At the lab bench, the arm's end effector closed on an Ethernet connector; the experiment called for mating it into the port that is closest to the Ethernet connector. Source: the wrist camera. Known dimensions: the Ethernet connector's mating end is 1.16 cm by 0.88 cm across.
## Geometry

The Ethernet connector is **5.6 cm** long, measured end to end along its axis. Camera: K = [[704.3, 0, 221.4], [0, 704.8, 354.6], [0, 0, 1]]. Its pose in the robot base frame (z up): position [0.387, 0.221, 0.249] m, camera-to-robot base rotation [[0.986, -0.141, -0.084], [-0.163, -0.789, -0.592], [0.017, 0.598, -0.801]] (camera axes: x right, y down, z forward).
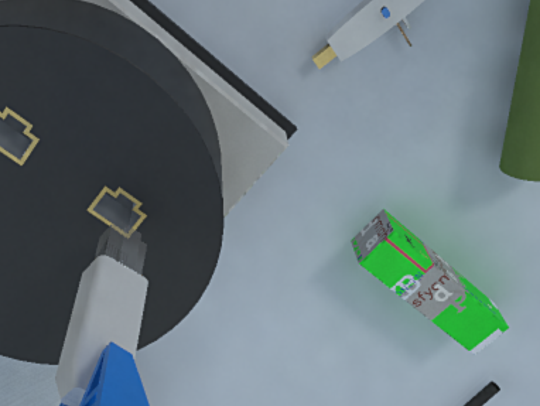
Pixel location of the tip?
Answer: (123, 240)
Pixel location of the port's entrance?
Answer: (117, 212)
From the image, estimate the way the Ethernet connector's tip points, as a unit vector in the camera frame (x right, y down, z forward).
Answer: [0.06, -0.77, 0.63]
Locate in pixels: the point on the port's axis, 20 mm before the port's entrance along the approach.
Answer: (109, 245)
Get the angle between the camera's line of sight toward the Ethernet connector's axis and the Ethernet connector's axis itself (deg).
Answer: 43°
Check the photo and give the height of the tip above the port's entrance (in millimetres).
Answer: 11.6 mm
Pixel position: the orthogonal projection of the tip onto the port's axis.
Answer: (112, 231)
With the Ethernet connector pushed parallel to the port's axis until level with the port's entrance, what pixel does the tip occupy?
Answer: (127, 221)
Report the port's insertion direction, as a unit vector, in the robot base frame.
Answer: [0.00, 0.00, -1.00]
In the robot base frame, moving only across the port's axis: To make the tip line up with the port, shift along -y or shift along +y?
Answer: +y
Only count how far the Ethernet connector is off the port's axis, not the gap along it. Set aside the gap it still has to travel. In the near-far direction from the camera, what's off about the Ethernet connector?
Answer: It's too far from the camera.
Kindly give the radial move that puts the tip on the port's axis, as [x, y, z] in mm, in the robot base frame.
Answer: [-2.3, 3.3, 0.0]
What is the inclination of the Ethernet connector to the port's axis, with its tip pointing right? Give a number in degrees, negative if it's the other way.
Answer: 0
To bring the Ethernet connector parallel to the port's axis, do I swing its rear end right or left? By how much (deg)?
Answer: 0°
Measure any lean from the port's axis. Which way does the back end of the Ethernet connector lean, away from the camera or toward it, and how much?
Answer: Away from the camera, 15 degrees.
